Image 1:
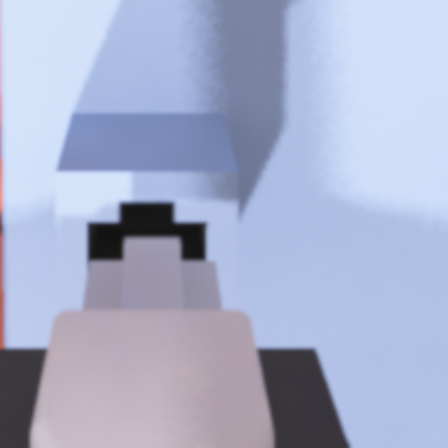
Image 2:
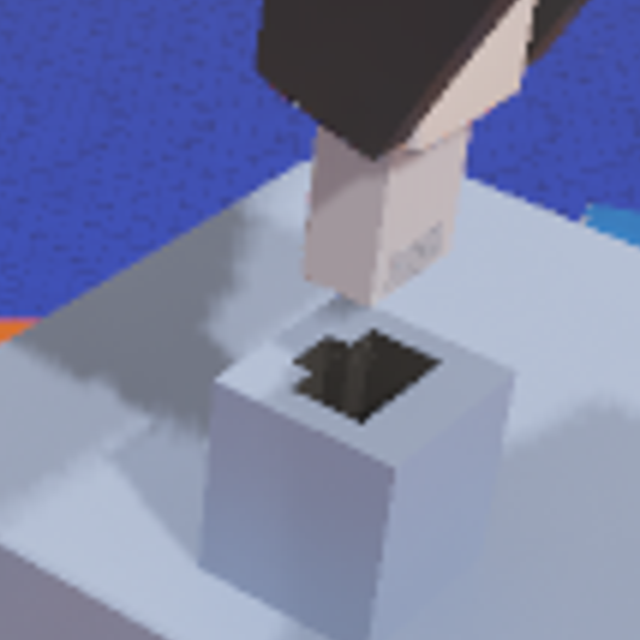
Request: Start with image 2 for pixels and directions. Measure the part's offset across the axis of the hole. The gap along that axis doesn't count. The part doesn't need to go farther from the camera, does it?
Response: No, it doesn't.
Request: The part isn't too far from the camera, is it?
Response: Yes, it is.
